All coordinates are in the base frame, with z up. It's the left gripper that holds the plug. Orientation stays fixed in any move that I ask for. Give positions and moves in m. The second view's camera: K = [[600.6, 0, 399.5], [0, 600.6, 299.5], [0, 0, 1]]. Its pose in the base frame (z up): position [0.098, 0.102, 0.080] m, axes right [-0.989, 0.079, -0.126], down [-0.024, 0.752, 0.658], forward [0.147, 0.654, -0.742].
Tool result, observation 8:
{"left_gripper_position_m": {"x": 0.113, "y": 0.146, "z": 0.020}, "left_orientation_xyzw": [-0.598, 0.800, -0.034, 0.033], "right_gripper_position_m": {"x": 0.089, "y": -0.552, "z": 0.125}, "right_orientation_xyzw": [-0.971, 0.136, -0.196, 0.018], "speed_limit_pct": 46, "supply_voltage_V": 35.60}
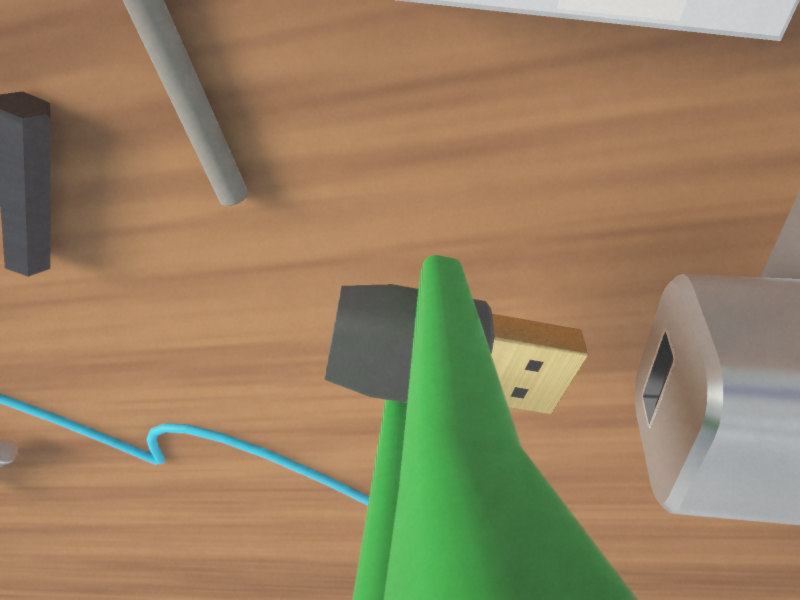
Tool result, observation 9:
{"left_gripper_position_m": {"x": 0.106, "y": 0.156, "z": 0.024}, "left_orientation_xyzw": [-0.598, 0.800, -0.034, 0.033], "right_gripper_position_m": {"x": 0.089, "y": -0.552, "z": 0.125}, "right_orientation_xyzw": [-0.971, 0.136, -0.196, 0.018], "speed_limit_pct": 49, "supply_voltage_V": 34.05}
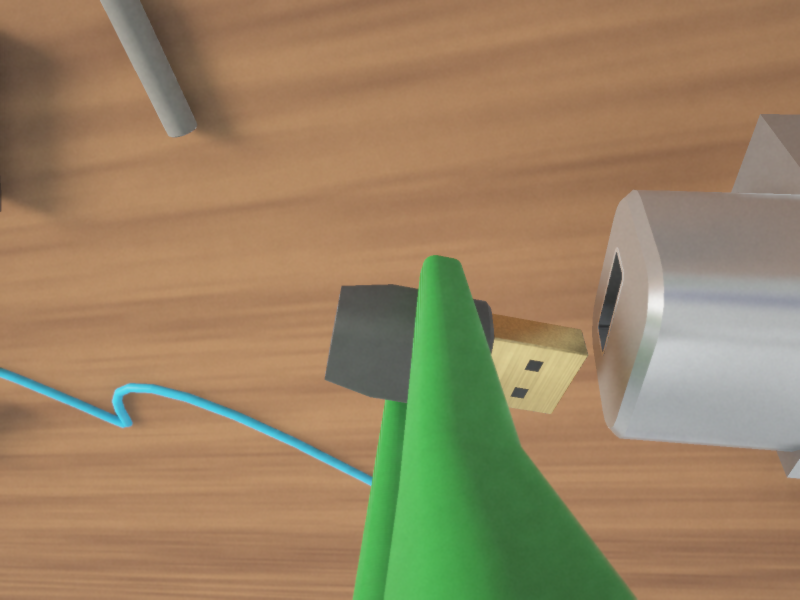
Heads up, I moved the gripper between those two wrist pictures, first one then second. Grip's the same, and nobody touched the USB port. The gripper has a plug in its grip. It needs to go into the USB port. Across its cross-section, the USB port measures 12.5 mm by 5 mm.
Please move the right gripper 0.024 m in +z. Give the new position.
{"x": 0.089, "y": -0.552, "z": 0.149}
